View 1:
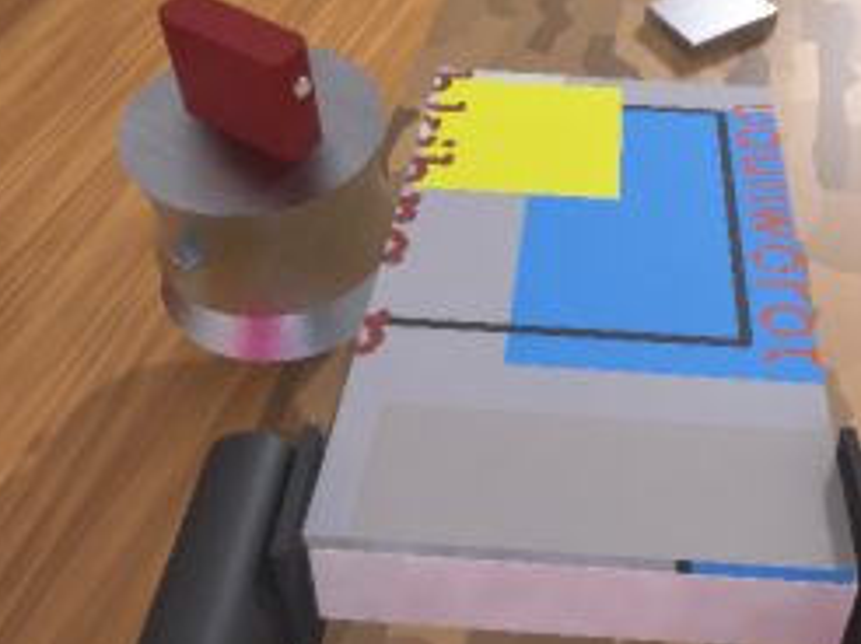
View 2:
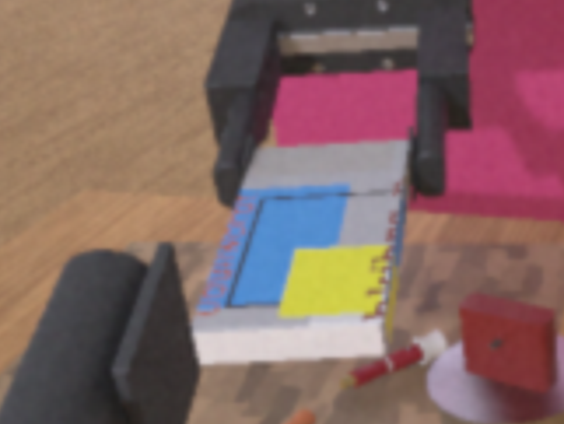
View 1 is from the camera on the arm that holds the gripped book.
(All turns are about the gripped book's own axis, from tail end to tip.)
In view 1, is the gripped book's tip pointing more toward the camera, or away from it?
Away
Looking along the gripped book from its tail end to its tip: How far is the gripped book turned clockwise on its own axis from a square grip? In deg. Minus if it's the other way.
2
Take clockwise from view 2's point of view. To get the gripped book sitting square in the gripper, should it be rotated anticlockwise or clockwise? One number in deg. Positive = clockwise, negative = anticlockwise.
2
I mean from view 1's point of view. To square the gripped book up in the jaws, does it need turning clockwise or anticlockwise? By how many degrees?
Anticlockwise, 2°
